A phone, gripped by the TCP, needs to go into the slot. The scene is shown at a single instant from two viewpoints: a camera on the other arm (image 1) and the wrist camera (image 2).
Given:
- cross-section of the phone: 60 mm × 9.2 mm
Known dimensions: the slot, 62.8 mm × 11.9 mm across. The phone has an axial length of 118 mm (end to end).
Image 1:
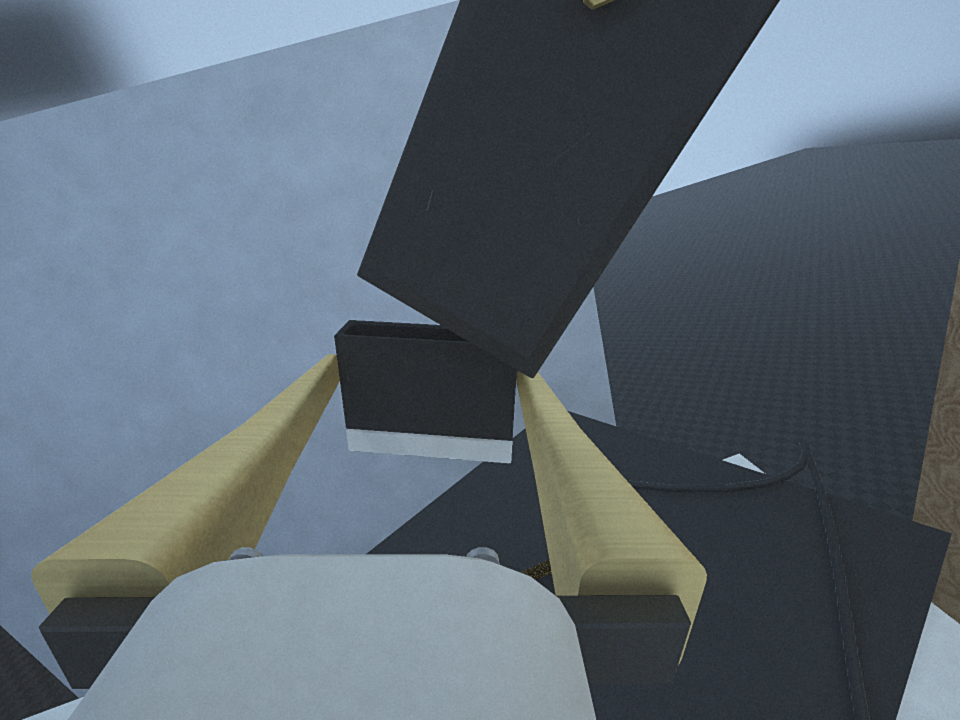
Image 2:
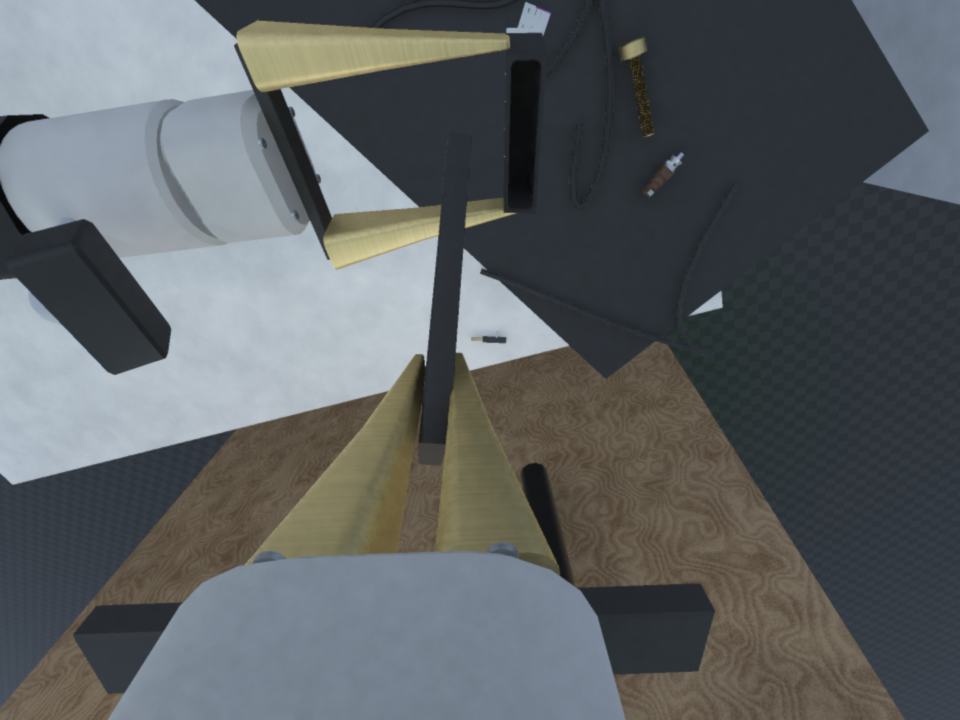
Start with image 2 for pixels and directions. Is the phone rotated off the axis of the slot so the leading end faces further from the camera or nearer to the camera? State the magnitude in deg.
nearer, 25.4°
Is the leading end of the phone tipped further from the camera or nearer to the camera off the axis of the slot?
nearer
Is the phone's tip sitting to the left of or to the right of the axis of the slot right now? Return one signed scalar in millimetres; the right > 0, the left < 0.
-28.8
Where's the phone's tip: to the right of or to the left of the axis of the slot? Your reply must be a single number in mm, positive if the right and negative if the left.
-28.8
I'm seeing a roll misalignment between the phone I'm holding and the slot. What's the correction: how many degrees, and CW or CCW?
9.6° CCW
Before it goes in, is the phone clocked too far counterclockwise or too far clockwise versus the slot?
clockwise
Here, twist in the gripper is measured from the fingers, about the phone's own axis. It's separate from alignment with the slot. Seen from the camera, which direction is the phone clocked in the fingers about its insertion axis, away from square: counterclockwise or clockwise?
clockwise
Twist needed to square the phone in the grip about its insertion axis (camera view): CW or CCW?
CCW
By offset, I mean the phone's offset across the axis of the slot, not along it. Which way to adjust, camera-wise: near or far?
Near.
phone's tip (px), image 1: (448, 322)
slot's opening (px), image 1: (429, 332)
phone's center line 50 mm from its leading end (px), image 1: (531, 159)
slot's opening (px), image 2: (522, 143)
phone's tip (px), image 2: (454, 186)
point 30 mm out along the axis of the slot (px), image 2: (524, 171)
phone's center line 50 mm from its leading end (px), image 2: (445, 287)
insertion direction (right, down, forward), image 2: [0.04, -0.71, 0.70]
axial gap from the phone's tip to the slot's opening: 16.1 mm
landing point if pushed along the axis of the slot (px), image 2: (457, 170)
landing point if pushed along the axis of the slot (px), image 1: (449, 370)
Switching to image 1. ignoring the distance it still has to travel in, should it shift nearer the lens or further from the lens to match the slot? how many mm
further from the lens, 31.6 mm
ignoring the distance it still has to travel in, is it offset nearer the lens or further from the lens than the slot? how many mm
nearer the lens, 31.6 mm
